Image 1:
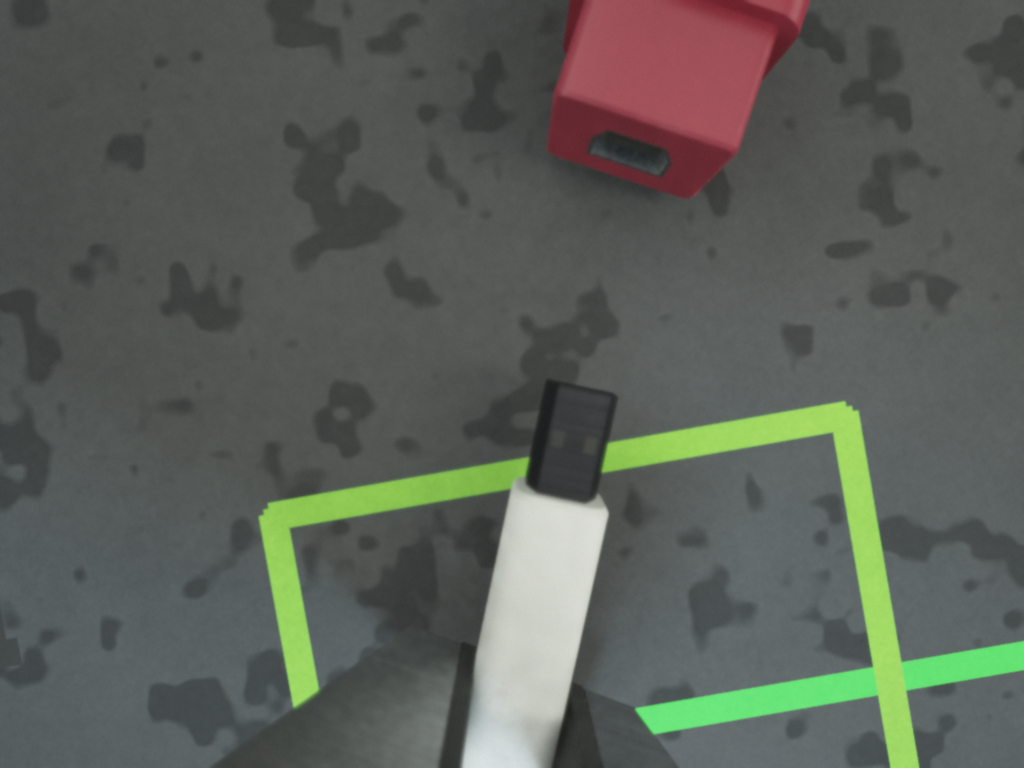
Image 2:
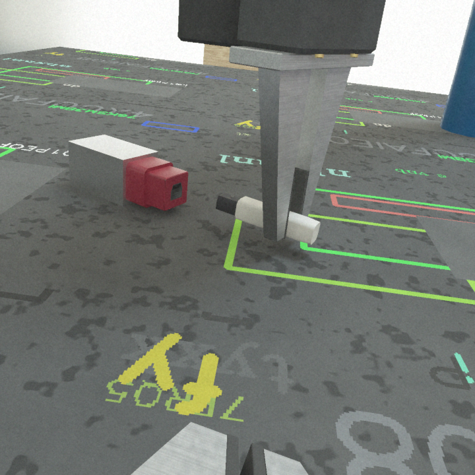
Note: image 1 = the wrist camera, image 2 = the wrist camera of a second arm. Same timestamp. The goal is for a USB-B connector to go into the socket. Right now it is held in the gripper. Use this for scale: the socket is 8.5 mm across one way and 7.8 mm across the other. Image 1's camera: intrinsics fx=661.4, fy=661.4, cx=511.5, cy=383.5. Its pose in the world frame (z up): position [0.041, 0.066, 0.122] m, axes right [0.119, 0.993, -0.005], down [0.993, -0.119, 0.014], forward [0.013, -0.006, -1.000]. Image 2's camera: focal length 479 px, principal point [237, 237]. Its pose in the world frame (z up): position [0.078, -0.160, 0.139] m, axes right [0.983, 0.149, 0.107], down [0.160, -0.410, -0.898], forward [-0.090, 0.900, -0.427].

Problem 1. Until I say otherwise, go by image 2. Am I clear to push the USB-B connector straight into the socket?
No. Tilt the USB-B connector's back end 7° to the near side, pivoting on its leading end. Move the USB-B connector 3.2 mm toward the bottom of the picture and 1.9 mm to the near side. Then push it straight in.
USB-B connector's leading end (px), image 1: [582, 387]
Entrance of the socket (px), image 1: [630, 152]
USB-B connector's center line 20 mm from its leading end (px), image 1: [544, 560]
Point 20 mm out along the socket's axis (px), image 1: [574, 320]
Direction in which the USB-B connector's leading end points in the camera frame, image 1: [0.21, -0.98, -0.06]
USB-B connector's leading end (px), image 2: [220, 200]
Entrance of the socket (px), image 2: [176, 191]
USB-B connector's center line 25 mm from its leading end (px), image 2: [262, 215]
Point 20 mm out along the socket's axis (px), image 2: [205, 201]
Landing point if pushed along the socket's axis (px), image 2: [180, 186]
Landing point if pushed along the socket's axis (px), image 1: [659, 155]
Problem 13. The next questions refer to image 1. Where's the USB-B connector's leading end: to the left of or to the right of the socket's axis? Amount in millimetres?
3.2 mm right
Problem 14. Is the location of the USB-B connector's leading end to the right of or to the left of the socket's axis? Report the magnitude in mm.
3.2 mm right
